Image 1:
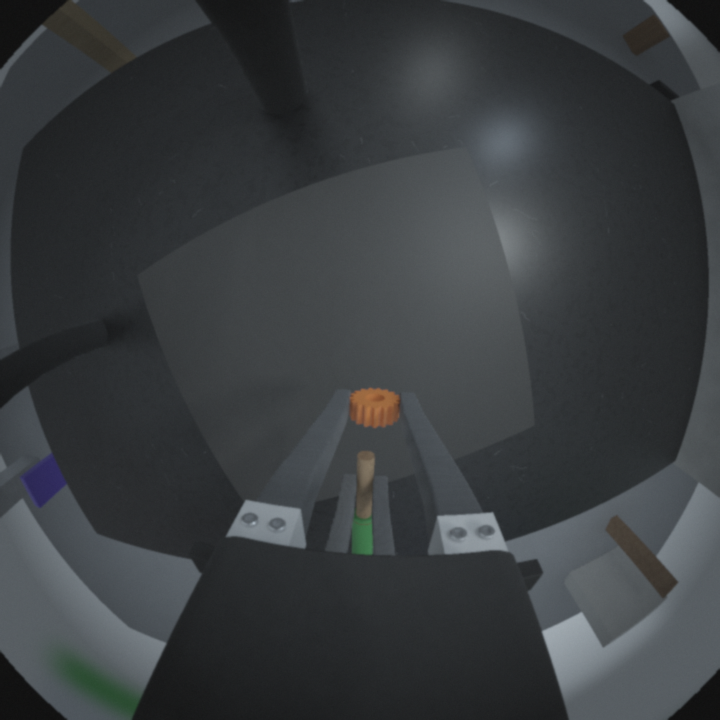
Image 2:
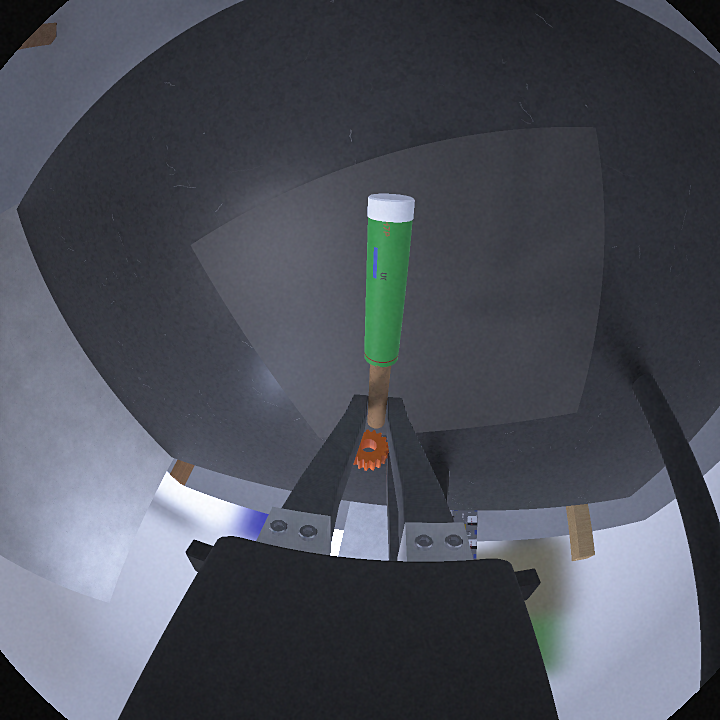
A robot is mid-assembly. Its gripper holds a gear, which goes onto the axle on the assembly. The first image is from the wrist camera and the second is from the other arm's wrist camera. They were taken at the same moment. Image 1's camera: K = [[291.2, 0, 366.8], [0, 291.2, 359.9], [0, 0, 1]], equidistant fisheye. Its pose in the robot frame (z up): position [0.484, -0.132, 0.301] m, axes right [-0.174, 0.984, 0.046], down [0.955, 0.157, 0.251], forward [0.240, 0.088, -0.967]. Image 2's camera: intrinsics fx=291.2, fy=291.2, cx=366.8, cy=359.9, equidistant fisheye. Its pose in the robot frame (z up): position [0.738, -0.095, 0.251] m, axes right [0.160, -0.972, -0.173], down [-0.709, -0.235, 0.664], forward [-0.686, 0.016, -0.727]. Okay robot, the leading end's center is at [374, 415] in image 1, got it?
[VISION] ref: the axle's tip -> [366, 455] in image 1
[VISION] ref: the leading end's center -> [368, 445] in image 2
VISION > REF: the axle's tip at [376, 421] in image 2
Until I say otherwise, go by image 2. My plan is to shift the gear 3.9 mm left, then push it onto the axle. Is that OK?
Not yet. That move goes the wrong way. Shift the gear 3.9 mm right. Then guide it straight on.
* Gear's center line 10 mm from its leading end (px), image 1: [374, 400]
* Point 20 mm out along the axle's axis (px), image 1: [367, 428]
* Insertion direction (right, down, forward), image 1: [-0.03, 0.96, 0.28]
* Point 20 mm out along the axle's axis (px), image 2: [374, 438]
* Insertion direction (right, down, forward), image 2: [0.03, -0.76, -0.65]
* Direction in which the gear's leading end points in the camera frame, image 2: [0.03, -0.76, -0.65]
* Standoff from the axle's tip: 29.4 mm
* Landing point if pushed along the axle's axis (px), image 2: [370, 421]
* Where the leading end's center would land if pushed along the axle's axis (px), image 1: [372, 455]
